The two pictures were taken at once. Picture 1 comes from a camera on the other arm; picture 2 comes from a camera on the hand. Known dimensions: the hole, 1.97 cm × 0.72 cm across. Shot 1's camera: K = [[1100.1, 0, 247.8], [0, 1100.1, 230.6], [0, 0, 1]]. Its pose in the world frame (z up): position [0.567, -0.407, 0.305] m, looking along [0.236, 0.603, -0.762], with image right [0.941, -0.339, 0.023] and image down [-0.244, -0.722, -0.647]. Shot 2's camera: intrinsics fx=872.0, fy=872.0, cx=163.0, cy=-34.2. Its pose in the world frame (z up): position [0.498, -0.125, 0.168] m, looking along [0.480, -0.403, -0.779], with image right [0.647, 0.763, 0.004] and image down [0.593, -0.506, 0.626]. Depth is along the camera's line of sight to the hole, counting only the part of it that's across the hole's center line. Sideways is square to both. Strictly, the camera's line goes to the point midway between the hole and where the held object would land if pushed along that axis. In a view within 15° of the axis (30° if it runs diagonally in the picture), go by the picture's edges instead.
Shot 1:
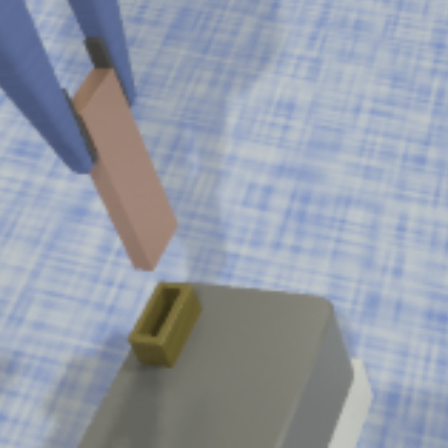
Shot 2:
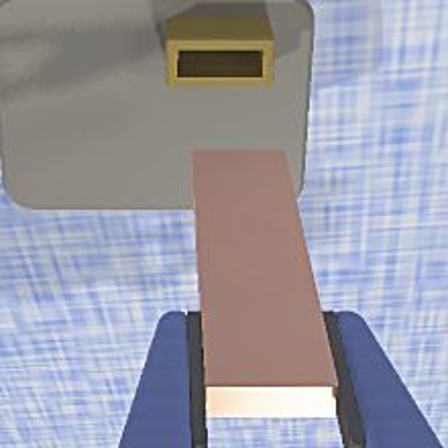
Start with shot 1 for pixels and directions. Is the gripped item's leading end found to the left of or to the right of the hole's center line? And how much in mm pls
7.5 mm right
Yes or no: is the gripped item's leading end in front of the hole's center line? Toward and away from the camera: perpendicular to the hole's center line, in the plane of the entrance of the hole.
yes
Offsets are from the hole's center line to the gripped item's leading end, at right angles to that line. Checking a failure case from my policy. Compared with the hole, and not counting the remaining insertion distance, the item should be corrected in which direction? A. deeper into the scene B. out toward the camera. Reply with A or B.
A
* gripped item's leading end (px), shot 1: (157, 247)
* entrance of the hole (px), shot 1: (159, 311)
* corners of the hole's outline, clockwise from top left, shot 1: (162, 286), (181, 289), (156, 336), (136, 334)
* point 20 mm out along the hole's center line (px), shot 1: (138, 267)
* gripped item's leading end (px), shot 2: (238, 162)
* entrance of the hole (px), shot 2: (220, 63)
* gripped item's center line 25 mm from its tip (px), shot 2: (249, 243)
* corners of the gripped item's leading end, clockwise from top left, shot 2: (192, 149), (284, 149), (283, 175), (191, 175)
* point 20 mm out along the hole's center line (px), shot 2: (226, 107)
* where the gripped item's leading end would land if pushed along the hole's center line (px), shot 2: (228, 95)
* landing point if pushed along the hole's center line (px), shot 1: (185, 309)
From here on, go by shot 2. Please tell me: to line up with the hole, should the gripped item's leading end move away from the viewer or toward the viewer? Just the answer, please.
toward
